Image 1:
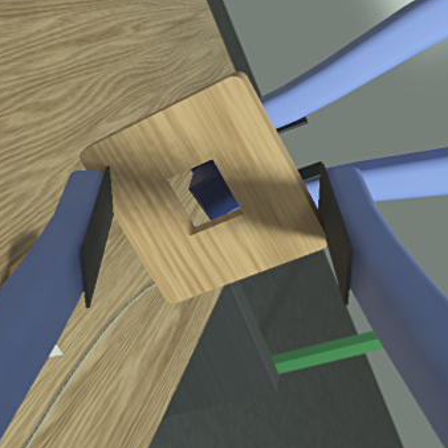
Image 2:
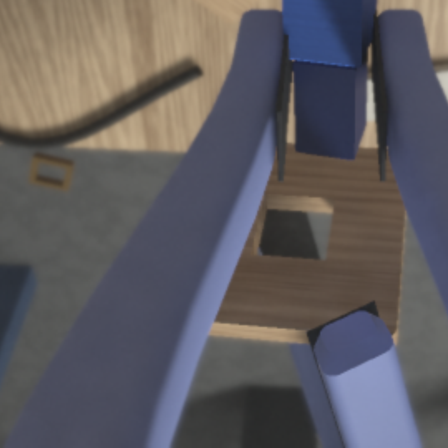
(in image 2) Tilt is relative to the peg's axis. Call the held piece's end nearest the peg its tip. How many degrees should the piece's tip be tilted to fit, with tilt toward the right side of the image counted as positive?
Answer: 3°

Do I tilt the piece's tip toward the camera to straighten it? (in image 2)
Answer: No.

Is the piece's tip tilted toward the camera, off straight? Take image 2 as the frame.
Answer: Yes.

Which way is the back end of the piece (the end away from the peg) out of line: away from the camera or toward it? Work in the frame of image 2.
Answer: Away from the camera

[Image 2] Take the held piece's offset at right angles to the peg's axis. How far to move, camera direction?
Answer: 0.8 mm away from the camera.

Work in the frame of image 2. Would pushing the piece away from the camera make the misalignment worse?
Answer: No

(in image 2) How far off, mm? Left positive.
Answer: 6.9 mm

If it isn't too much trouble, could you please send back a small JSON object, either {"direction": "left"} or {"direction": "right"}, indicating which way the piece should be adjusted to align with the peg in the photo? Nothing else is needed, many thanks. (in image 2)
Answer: {"direction": "right"}

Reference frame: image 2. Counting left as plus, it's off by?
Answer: 6.9 mm
